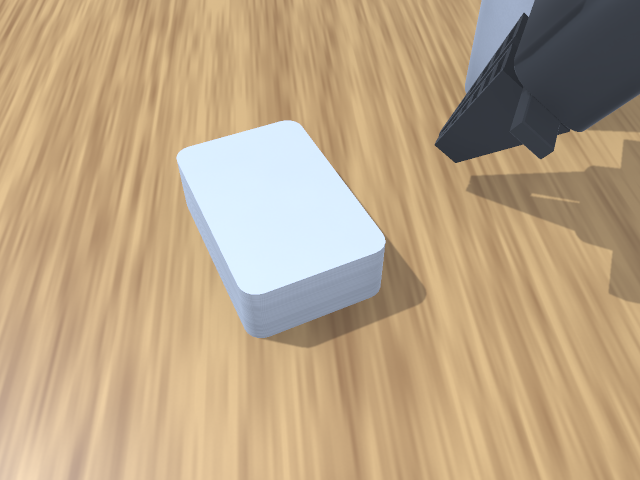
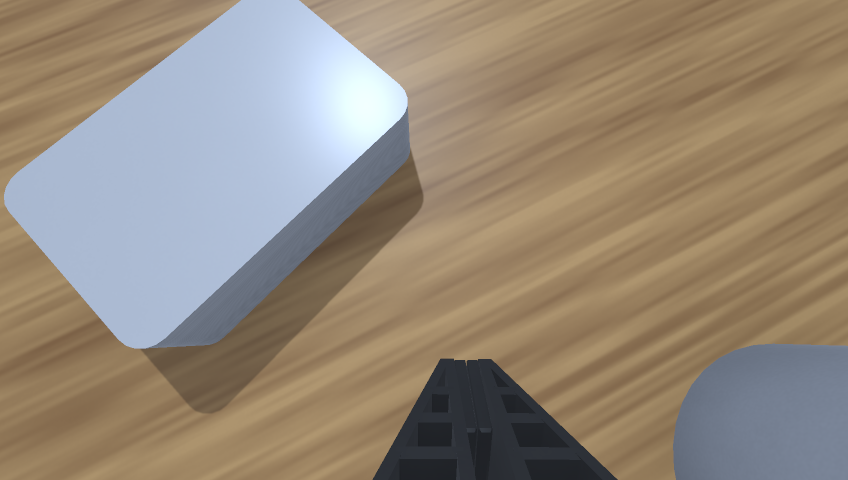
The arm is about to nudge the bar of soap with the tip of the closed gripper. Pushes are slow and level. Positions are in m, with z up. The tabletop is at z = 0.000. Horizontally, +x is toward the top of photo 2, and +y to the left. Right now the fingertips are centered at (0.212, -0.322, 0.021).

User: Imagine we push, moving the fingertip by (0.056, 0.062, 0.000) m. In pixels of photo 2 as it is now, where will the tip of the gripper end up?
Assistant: (214, 147)

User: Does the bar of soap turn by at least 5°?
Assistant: No

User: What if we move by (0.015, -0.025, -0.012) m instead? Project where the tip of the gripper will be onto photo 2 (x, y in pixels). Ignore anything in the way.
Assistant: (553, 315)
